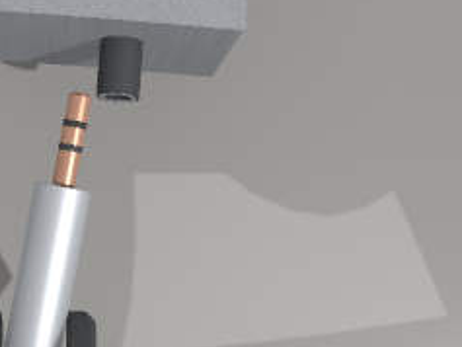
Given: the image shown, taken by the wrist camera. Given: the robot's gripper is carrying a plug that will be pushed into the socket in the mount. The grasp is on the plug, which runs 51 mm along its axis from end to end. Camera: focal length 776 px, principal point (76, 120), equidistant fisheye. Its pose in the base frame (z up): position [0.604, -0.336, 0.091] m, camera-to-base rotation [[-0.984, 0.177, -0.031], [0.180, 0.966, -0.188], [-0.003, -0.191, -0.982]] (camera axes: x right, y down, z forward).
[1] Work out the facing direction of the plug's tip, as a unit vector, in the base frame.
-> [-0.36, -0.93, 0.11]
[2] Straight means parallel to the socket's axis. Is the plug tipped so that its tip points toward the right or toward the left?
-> Its tip points toward the right.
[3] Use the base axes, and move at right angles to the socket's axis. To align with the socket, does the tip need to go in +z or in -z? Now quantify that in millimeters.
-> 2.2 mm -z
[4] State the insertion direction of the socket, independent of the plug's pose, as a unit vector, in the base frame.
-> [-0.26, -0.97, 0.00]
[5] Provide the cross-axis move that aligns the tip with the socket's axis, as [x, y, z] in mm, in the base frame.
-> [-5.3, 1.4, -2.2]
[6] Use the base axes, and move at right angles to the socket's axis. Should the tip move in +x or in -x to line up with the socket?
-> -x
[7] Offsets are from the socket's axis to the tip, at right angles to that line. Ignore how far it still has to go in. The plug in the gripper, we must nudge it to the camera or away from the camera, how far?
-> Away from the camera, 2.3 mm.
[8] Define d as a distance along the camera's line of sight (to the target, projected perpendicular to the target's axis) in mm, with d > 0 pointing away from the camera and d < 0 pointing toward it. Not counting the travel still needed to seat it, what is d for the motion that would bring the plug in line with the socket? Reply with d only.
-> 2.3
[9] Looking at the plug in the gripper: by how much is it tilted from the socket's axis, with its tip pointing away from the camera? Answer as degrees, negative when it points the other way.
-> -6
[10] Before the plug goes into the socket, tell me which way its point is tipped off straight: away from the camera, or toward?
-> Toward
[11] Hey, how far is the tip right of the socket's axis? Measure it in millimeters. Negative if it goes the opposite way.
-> -5.5
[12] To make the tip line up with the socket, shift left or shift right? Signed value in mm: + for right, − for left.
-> 5.5
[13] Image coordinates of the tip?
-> (80, 93)
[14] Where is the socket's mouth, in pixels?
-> (117, 97)
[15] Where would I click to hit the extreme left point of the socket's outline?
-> (104, 96)
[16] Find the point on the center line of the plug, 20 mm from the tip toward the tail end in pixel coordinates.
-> (55, 227)
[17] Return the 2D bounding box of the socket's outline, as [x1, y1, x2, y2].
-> [104, 94, 131, 100]
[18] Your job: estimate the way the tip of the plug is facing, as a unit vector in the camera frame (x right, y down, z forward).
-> [0.19, -0.98, 0.08]
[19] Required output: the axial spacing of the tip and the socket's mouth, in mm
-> 0.3
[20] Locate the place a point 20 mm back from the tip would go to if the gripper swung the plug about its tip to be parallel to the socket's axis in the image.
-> (69, 229)
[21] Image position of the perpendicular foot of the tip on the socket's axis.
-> (117, 99)
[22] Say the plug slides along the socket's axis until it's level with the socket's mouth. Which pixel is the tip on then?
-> (81, 91)
